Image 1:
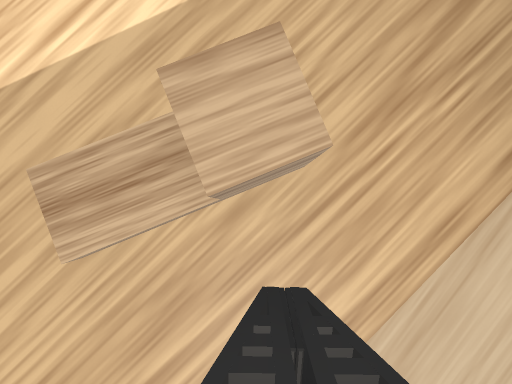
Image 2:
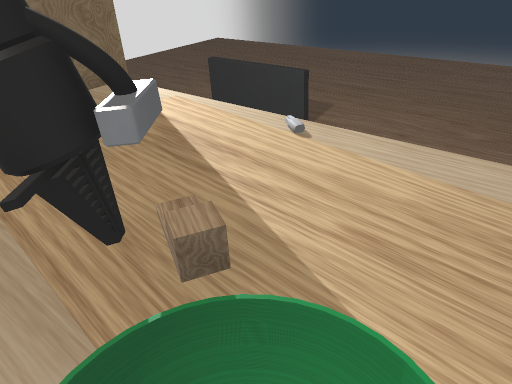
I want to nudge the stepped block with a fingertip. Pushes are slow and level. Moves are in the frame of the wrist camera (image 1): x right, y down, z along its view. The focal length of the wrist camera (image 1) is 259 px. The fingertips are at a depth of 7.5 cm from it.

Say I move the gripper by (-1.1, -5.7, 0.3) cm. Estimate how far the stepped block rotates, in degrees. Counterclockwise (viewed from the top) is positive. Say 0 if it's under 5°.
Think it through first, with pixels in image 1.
The push goes from (283, 303) to (245, 112).
In image 1, it goes mostly up.
The center of mass is at (203, 149). Projected to the push's height, it's at (193, 137).
The push's line passes right of the center of mass.
Pushing up, right of the center of mass, turns it counterclockwise.
Answer: 24
